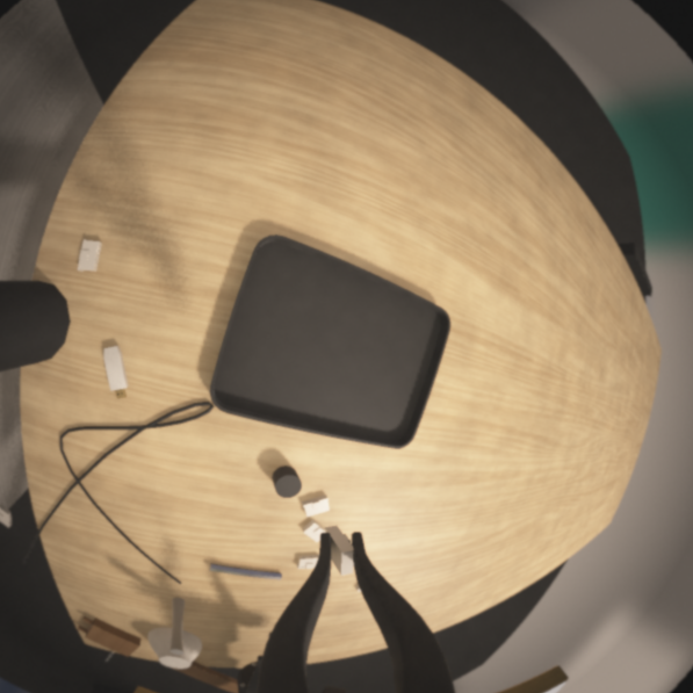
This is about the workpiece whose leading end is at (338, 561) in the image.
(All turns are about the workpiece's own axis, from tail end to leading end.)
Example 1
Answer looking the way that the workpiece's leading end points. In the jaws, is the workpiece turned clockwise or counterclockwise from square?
counterclockwise

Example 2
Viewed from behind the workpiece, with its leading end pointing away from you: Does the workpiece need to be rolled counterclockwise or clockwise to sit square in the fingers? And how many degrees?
18.4 degrees clockwise

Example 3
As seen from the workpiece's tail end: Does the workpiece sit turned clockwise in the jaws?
no

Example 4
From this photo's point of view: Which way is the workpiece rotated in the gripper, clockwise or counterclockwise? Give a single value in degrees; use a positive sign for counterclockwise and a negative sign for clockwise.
18.4
